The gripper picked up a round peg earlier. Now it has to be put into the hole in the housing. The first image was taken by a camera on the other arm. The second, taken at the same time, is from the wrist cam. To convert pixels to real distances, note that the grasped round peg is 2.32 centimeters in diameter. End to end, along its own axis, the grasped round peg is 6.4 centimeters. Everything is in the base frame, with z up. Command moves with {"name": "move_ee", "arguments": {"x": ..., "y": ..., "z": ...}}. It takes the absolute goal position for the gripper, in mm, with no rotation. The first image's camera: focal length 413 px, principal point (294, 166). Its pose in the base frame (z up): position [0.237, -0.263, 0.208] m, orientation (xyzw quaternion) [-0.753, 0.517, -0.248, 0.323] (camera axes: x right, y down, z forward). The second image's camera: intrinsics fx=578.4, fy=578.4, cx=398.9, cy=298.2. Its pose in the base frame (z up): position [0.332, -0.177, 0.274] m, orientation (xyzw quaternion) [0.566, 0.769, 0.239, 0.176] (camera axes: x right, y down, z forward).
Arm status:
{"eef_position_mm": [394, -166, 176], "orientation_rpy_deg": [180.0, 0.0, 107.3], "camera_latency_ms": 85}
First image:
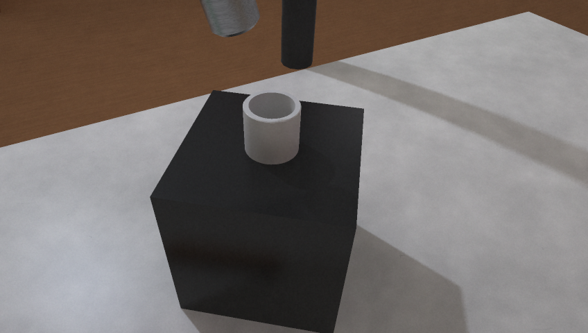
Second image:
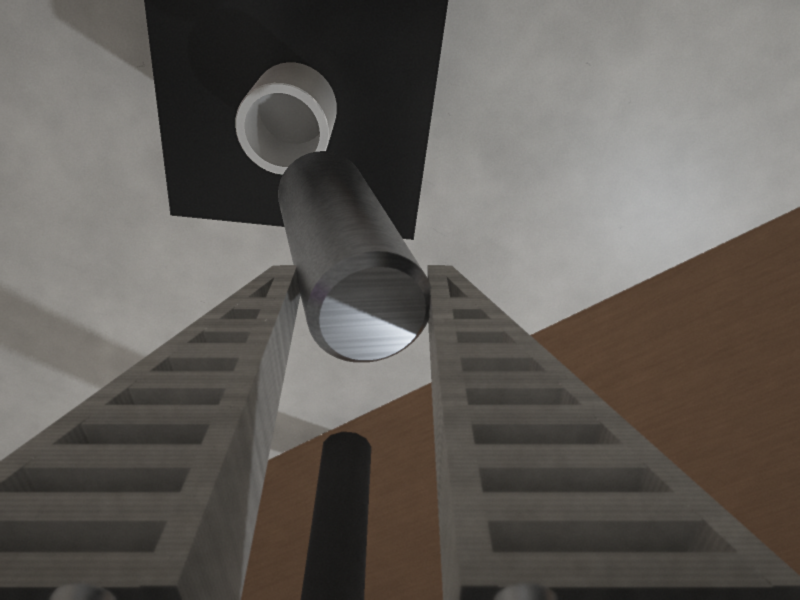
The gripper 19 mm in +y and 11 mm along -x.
{"name": "move_ee", "arguments": {"x": 383, "y": -147, "z": 176}}
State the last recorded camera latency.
85 ms
